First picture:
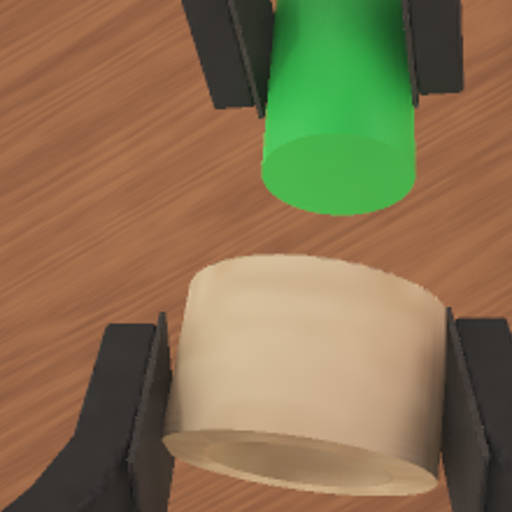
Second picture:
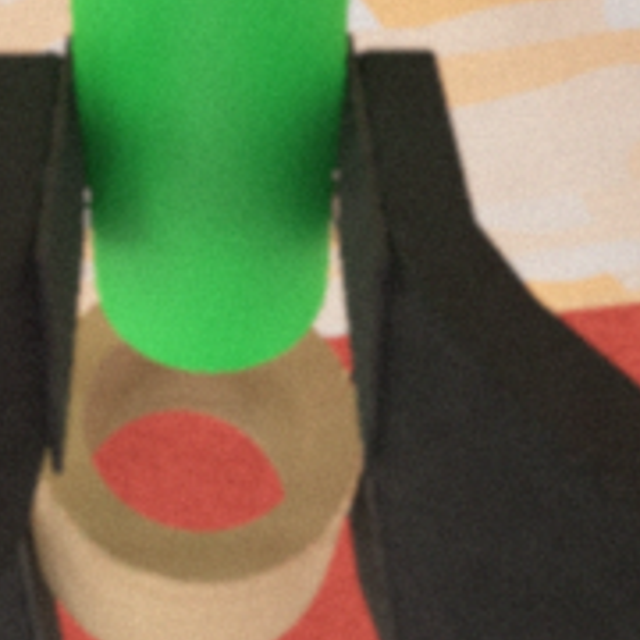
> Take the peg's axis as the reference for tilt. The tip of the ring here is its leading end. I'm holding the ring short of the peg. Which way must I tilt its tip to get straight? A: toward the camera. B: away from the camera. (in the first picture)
B
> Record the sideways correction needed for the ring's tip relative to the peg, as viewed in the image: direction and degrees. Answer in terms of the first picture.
Left, 5°
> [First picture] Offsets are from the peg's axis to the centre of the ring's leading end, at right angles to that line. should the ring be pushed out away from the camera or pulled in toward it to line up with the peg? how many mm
pushed out away from the camera, 1.7 mm
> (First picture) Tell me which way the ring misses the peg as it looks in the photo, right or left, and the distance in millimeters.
Left, 1.5 millimeters
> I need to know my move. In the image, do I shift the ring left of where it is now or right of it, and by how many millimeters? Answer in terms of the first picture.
Right of it, 1.5 mm
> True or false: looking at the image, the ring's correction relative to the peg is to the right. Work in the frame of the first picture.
True
